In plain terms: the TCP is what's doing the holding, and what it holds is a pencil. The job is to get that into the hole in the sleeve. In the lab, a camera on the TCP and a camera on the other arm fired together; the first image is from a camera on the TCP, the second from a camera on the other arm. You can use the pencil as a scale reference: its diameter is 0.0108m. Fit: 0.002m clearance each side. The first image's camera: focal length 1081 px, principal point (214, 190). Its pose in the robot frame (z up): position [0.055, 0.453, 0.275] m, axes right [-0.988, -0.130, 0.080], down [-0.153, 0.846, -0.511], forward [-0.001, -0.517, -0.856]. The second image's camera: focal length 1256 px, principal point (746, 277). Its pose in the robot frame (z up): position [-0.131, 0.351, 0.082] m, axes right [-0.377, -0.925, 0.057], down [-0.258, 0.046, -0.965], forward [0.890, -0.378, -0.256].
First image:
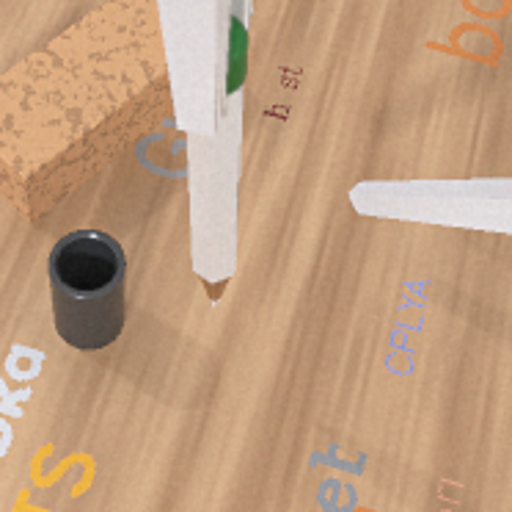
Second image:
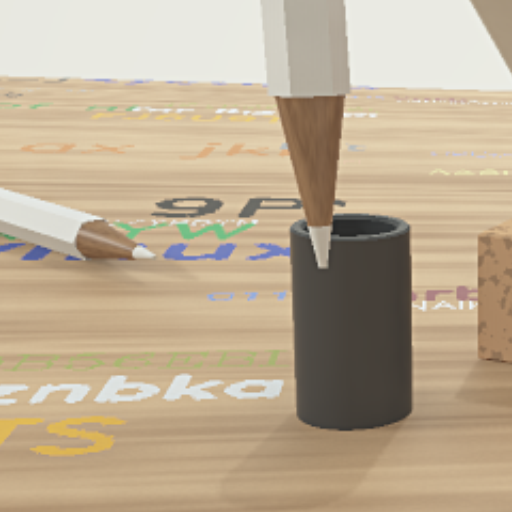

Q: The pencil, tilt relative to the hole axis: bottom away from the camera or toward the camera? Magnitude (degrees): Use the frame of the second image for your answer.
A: Toward, 4°
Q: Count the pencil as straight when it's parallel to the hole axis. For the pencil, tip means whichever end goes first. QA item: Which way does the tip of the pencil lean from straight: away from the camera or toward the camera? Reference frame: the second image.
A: The tip leans 4° toward the camera.
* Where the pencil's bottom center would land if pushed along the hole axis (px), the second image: (323, 277)
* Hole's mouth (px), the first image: (87, 262)
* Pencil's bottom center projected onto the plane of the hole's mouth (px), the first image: (214, 307)
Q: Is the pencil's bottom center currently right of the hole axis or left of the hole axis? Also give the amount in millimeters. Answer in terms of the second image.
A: Left, 4 mm
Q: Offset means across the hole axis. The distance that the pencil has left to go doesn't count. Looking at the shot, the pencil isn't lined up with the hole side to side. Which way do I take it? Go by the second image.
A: Right
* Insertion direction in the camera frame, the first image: [-0.08, 0.51, 0.86]
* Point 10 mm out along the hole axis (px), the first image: (86, 243)
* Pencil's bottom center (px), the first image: (214, 304)
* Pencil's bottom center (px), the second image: (323, 267)
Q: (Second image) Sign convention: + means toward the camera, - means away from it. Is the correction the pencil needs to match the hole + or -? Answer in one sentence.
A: The correction is -.
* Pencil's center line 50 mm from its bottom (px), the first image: (214, 206)
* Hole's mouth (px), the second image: (350, 225)
